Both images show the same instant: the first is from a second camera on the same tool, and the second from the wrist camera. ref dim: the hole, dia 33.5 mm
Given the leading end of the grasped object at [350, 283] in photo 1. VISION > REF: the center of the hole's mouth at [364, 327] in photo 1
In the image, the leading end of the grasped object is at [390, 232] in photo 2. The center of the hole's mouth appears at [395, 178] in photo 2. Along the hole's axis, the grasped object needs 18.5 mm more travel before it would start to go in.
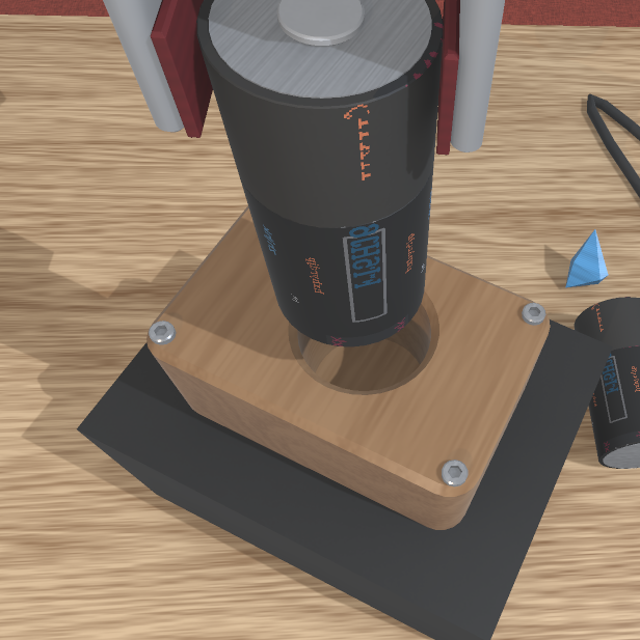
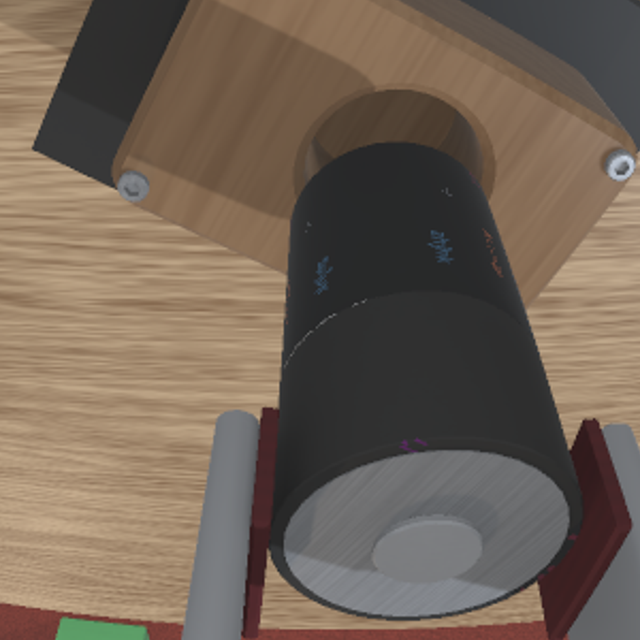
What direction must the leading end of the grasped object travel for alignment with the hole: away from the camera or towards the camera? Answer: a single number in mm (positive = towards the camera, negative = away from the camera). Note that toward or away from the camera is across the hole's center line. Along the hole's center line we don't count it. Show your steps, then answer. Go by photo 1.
Photo 1: tip at [350, 283], hole at [364, 327]
Photo 2: tip at [390, 232], hole at [395, 178]
Let g be the gap along the axis, d the offset away from photo 1's camera, and s the offset to the right in photo 1
s ≈ -2.2 mm
In photo 1 it looks 9.9 mm out along the axis: 0.52 g + 0.85 d + 0.01 s = 9.9
In photo 2 it looks 8.4 mm out along the axis: 0.48 g - 0.87 d + 0.1 s = 8.4
Solving: g = 18.5 mm, d = 0.3 mm
Answer: 0.3
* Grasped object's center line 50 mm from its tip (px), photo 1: [329, 89]
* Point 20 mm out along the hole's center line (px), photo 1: [360, 279]
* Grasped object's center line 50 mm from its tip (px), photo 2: [420, 467]
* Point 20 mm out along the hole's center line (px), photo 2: [405, 237]
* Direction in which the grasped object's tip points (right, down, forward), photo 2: [0.09, -0.44, 0.89]
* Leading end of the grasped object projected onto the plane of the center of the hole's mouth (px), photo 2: [383, 177]
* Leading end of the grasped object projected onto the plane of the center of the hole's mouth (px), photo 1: [355, 326]
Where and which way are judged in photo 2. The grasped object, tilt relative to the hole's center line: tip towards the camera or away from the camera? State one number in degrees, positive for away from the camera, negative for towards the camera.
0
